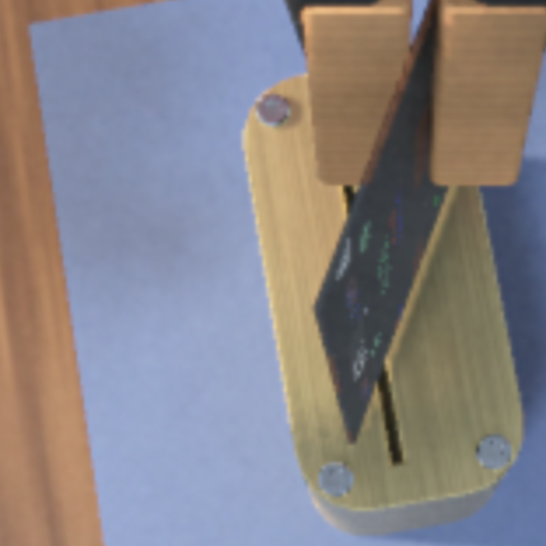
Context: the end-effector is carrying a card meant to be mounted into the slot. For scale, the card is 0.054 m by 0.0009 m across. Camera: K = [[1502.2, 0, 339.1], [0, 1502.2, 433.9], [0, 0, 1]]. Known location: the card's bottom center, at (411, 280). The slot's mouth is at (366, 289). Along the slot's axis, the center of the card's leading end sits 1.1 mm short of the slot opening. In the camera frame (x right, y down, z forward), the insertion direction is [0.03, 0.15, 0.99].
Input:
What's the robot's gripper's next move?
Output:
Twist the card 29.7° anticlockwise, as seen from its back end. Move the card 7 mm to the left and 1 mm toward the bottom of the picture. Then slide it straight in.

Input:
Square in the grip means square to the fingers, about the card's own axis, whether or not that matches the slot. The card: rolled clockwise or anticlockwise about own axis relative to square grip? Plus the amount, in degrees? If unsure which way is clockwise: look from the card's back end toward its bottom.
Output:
clockwise, 19.5°

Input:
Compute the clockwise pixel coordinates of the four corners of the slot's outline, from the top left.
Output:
(331, 125), (343, 123), (403, 459), (391, 461)

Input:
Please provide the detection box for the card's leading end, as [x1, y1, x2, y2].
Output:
[351, 128, 470, 437]

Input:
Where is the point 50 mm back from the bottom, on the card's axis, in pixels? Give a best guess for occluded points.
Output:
(412, 173)

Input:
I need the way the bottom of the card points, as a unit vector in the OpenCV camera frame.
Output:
[0.05, 0.16, 0.99]

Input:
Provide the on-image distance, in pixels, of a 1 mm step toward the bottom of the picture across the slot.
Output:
6.3

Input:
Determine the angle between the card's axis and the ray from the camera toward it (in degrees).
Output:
14.8°

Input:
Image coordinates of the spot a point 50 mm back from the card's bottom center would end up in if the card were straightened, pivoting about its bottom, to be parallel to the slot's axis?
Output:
(420, 175)

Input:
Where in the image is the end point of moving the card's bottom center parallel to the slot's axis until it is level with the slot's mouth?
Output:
(411, 282)
